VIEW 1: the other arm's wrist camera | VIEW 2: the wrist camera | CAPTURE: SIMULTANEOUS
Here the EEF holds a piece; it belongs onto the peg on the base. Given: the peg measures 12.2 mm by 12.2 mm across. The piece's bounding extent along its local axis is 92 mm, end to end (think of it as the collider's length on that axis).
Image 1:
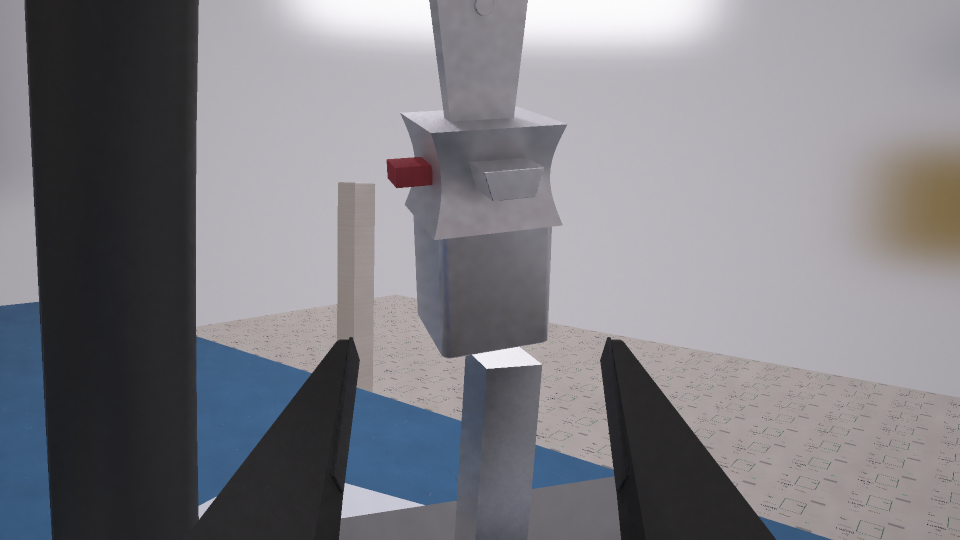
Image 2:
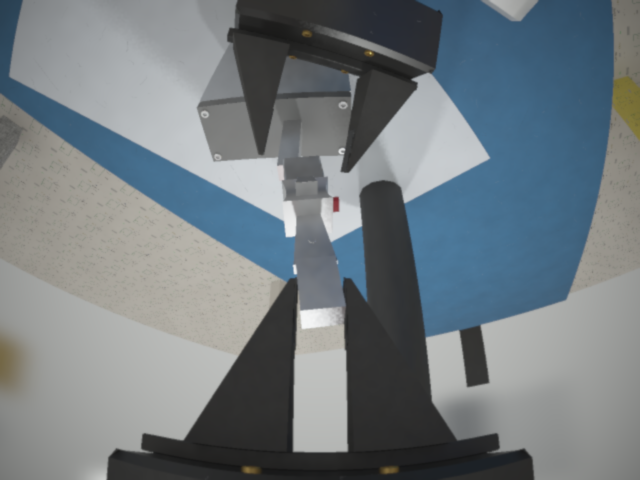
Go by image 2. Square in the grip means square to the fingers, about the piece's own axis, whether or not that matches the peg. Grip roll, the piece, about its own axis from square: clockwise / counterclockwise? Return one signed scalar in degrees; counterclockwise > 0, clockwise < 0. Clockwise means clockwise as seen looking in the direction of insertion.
1

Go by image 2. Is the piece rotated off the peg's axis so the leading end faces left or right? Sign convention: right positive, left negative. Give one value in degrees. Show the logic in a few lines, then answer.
Leading end at (302, 172)
50 mm back along its center line: (311, 234)
If it were straight, that would be at (298, 246)
The difference has a component of 11.5 px right
At about 2.29 px/mm, that's 11.5 / 2.29 = 5.0 mm
Its tail end leans asin(5.0 / 50) = 6° that way, so its leading end points left
=> -6

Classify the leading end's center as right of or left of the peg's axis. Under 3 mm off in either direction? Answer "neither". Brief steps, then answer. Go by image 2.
Leading end at (302, 172), peg at (288, 173)
Gap along the axis ≈ 9.6 mm
Pushed straight on, it lands at (302, 161)
Its miss has a component of 13.5 px right
Scale that way ≈ 1.73 px/mm
Offset = 13.5 / 1.73 = 7.8 mm
=> right

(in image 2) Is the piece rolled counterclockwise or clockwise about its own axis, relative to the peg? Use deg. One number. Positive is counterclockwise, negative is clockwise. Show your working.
Across its leading end, its midline runs from (284, 173) to (320, 170)
Matched to the peg, that would run from (284, 174) to (320, 170)
So it's rolled about 2° clockwise
=> -2

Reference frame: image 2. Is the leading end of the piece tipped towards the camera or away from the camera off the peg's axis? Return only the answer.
away

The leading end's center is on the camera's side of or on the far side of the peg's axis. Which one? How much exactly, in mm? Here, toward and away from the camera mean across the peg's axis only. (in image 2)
camera's side, 10.1 mm

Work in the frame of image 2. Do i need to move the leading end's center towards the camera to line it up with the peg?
no
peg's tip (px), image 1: (503, 356)
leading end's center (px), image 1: (480, 326)
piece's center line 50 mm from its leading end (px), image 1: (478, 46)
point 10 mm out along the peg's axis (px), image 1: (506, 310)
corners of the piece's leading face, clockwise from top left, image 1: (416, 312), (510, 298), (550, 342), (443, 360)
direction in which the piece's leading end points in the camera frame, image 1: [0.00, 0.93, 0.37]
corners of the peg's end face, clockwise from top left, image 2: (276, 165), (297, 164), (299, 180), (279, 181)
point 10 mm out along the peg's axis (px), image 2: (287, 184)
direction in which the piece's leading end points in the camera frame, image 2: [-0.12, -0.70, 0.70]
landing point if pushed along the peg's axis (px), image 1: (477, 375)

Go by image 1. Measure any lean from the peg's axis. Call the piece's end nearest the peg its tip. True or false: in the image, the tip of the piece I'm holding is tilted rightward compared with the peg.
True

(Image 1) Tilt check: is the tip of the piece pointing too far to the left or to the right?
right

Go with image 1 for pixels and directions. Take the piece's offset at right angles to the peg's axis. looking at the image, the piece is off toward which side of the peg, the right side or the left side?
the left side
